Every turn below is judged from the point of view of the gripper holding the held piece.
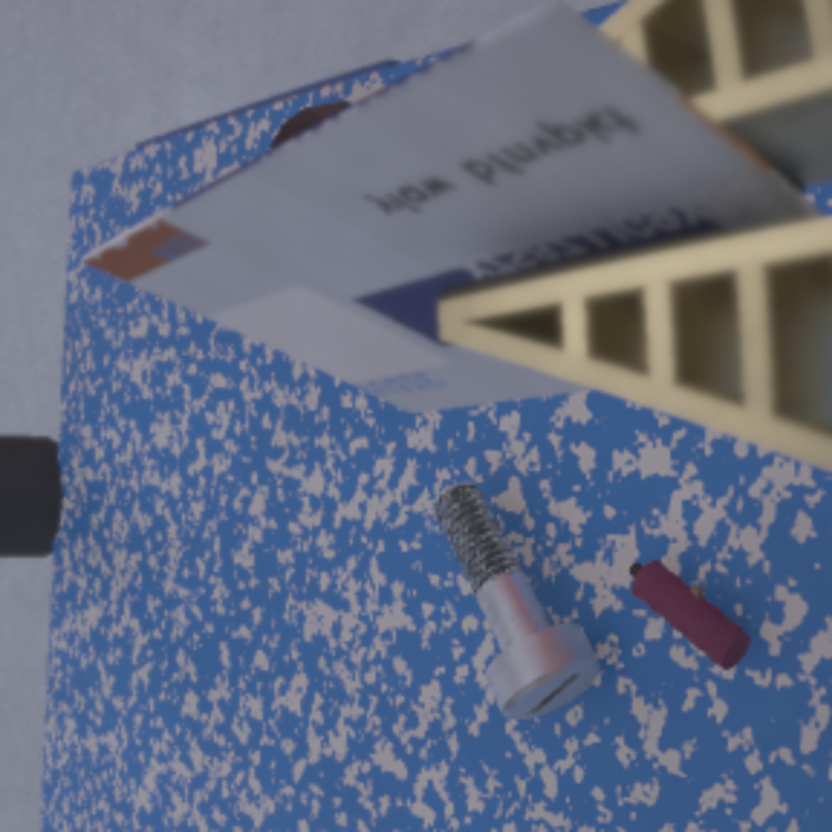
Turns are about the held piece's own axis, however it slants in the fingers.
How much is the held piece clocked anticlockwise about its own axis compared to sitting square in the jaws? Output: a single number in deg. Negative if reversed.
-19
